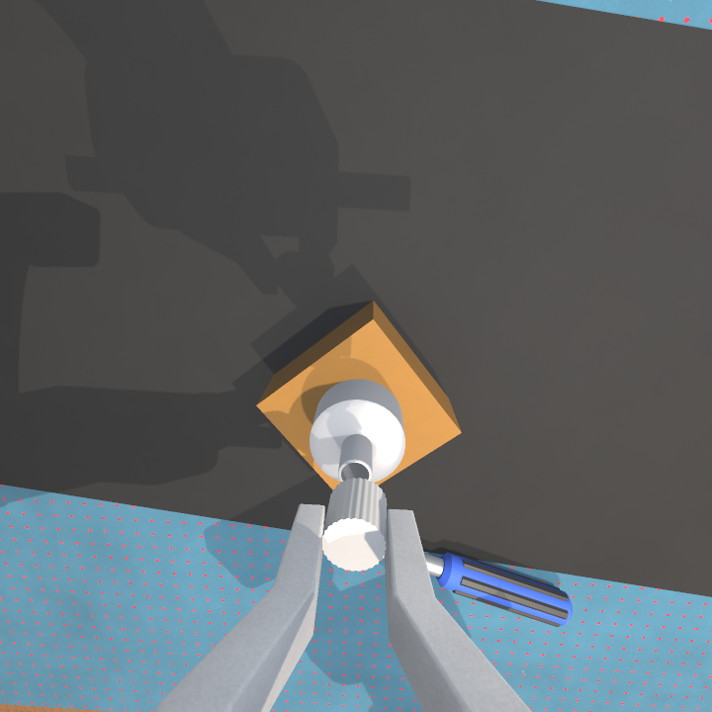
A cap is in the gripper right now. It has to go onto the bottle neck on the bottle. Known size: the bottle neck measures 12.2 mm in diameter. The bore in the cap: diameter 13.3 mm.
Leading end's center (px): (358, 502)
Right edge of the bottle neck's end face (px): (372, 476)
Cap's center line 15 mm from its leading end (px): (354, 536)
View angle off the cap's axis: 37 degrees
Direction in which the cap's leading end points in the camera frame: [0.08, -0.32, 0.94]

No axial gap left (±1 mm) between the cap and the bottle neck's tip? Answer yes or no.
No
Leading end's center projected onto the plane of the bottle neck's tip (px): (360, 465)

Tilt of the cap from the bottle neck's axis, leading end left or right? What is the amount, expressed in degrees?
Right, 2 degrees

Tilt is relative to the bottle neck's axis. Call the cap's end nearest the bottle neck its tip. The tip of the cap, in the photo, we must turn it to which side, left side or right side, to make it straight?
left

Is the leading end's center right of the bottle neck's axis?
Yes

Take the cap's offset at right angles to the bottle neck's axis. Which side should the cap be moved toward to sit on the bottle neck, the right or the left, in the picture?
left

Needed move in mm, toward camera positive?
-3.8 mm

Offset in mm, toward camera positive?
3.8 mm
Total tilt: 2 degrees
